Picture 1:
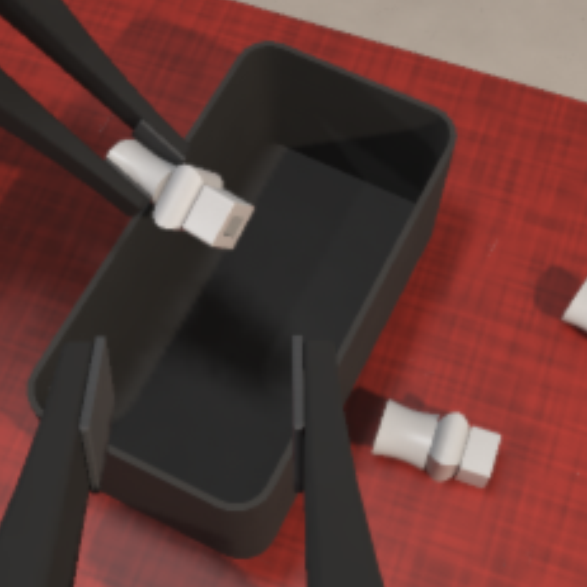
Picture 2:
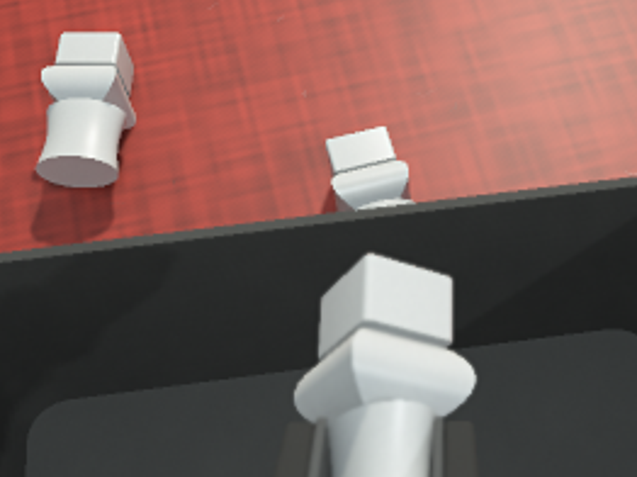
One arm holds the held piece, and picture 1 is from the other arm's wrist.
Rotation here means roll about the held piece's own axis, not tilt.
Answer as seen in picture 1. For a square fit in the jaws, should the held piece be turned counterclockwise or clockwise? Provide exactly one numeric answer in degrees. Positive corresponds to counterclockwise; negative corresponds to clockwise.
-31

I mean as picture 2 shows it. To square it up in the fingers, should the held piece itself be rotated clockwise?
No

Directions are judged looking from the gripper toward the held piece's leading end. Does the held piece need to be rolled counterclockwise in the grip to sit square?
Yes

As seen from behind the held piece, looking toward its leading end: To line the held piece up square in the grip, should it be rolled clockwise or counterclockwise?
Counterclockwise
